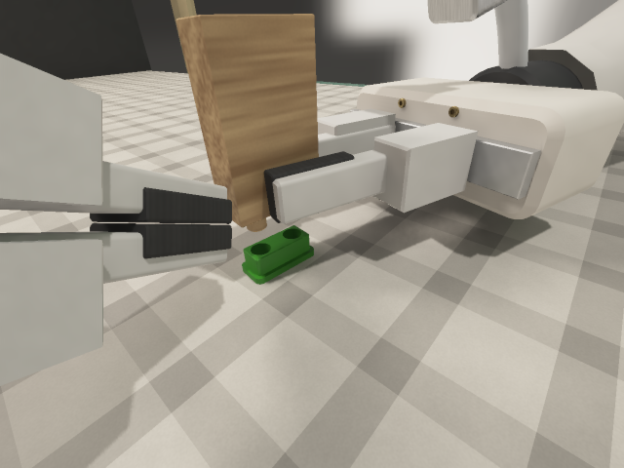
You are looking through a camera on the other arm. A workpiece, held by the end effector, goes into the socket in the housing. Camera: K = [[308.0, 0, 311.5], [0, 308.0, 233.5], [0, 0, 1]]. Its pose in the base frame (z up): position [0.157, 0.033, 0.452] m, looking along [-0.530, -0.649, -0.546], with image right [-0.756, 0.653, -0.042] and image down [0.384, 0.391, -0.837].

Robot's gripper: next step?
It's lined up and straight, so slide it straight in.

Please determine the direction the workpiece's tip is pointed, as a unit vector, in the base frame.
[0.00, 0.00, -1.00]

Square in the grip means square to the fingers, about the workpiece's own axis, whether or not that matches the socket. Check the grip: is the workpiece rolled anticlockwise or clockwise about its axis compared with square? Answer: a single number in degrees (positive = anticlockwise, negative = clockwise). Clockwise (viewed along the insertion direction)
11

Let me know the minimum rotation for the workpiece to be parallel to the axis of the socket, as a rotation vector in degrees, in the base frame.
[0, 0, 0]

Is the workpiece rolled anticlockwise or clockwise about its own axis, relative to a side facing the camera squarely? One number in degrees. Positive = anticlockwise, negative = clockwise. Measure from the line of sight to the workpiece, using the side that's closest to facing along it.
31

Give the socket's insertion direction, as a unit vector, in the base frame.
[0.00, 0.00, -1.00]

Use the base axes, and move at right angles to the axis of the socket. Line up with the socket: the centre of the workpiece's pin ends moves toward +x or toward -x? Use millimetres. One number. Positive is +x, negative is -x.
0

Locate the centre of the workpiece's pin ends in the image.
(274, 219)

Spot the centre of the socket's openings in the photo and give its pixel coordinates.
(276, 241)

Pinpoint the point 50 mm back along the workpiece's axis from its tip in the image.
(259, 102)

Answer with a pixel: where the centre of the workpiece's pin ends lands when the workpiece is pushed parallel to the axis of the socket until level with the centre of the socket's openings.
(276, 241)
